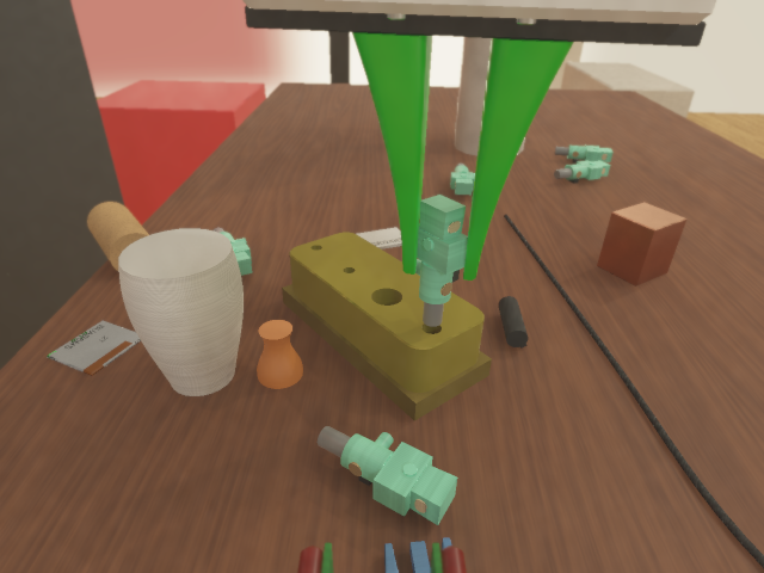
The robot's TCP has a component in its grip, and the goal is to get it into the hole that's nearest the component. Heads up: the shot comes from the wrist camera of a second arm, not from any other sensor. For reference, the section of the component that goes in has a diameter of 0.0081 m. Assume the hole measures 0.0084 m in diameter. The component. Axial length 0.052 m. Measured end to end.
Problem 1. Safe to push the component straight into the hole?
Yes. It's lined up and straight, so guide it straight in.

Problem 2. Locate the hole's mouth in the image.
(431, 327)

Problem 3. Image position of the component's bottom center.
(432, 321)

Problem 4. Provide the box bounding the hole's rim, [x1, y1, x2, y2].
[421, 321, 441, 334]

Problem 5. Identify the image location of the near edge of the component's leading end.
(431, 326)

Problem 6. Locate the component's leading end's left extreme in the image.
(422, 320)

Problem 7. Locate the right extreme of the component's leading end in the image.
(441, 322)

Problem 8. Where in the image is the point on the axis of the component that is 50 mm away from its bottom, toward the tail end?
(442, 209)

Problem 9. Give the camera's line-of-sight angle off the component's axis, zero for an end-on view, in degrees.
54°

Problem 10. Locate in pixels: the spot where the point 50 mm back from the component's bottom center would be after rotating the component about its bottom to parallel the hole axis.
(442, 209)

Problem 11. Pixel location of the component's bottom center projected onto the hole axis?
(432, 321)

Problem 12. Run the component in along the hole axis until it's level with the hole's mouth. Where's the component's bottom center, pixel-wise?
(431, 327)
